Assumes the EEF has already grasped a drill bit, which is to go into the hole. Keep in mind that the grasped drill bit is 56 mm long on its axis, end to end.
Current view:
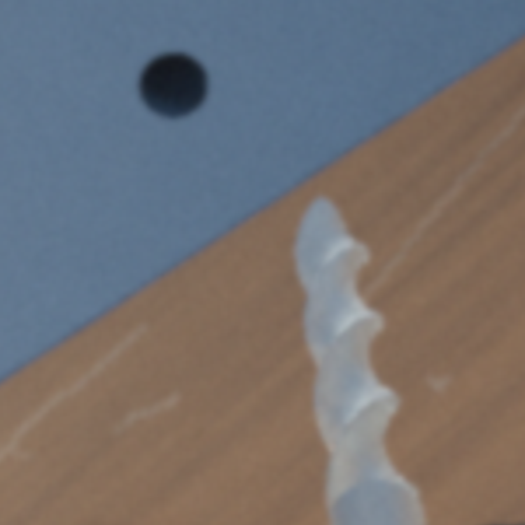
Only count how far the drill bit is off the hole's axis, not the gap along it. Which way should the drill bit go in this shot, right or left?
It should go left.
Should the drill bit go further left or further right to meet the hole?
left
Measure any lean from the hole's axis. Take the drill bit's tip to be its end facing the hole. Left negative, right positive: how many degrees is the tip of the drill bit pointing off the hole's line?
2°
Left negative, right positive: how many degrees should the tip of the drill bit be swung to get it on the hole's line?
-2°
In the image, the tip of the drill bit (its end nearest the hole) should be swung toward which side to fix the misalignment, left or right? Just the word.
left
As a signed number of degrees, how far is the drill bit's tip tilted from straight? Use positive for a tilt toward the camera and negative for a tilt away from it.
-3°
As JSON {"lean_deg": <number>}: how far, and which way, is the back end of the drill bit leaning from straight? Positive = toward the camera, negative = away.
{"lean_deg": 3}
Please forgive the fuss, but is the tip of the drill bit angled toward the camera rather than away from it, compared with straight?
No
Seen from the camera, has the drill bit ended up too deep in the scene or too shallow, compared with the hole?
Too deep
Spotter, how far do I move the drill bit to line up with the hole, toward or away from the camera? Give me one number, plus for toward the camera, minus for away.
+3.5 mm
